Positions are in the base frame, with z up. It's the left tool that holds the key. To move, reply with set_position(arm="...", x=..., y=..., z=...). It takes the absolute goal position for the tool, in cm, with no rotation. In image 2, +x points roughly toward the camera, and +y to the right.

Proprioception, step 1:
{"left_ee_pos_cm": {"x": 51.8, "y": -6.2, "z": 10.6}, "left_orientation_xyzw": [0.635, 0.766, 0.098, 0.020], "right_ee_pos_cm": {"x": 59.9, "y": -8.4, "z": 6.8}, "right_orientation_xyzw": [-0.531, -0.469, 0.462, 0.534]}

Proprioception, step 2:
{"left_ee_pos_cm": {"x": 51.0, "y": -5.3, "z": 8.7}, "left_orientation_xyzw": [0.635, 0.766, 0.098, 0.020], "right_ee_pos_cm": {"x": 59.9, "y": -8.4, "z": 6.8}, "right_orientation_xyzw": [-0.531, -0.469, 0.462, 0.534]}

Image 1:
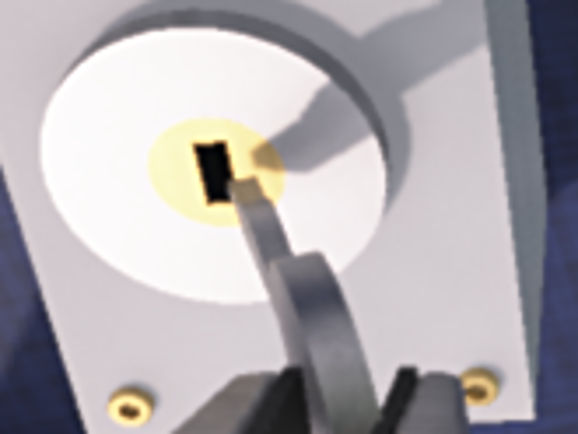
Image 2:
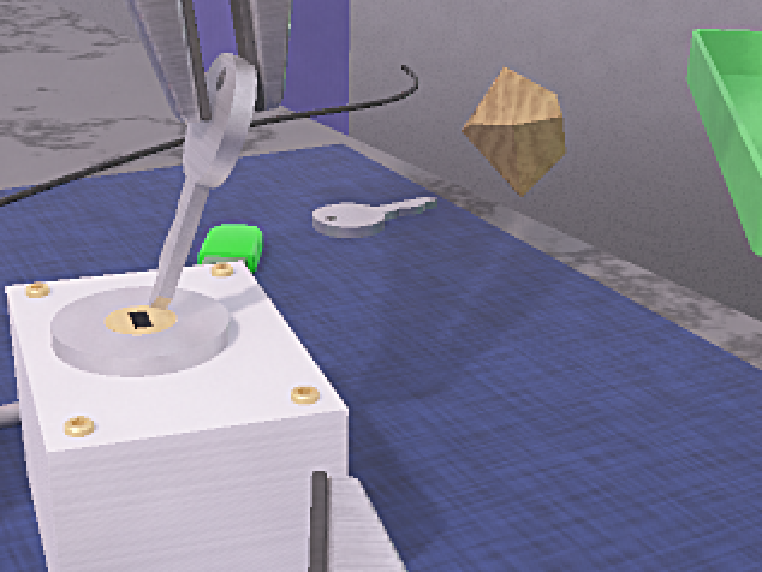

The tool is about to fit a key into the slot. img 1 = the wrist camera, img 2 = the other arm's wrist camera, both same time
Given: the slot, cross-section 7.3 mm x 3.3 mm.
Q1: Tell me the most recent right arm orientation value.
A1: [-0.531, -0.469, 0.462, 0.534]
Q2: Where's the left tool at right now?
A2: {"x": 51.0, "y": -5.3, "z": 8.7}
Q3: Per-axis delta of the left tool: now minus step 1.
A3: {"x": -0.8, "y": 0.9, "z": -1.9}
